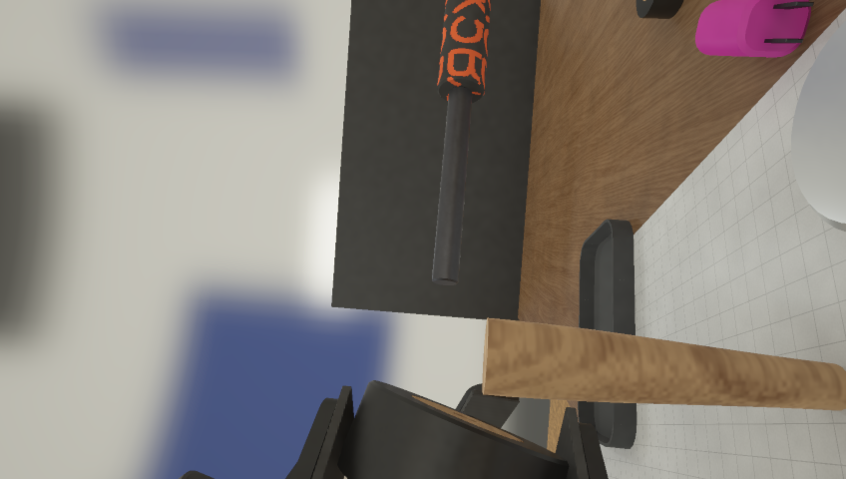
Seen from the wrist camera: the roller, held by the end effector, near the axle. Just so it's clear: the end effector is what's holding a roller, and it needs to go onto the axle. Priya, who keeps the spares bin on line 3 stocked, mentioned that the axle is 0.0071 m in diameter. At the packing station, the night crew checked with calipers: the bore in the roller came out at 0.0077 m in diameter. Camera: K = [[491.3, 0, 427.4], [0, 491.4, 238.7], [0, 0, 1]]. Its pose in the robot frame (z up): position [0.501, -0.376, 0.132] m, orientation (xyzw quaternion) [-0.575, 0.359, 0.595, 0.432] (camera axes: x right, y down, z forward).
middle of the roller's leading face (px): [466, 418]
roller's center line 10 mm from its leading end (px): [452, 459]
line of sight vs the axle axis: 78°
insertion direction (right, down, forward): [0.09, -0.95, 0.29]
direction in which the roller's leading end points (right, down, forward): [0.36, -0.90, 0.25]
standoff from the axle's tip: 33 mm
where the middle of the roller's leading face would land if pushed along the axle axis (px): [475, 285]
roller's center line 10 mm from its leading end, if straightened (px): [463, 462]

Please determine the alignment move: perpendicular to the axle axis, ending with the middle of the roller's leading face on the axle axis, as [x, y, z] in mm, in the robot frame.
[-0.1, 0.2, 8.1]

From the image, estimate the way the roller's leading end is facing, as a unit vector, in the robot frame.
[0.75, 0.60, -0.28]

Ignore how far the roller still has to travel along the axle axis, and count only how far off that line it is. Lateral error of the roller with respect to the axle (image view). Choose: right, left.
Right

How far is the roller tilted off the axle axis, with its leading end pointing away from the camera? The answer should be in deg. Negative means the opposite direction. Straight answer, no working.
-1

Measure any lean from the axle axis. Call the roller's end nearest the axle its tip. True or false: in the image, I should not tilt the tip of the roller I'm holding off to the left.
False
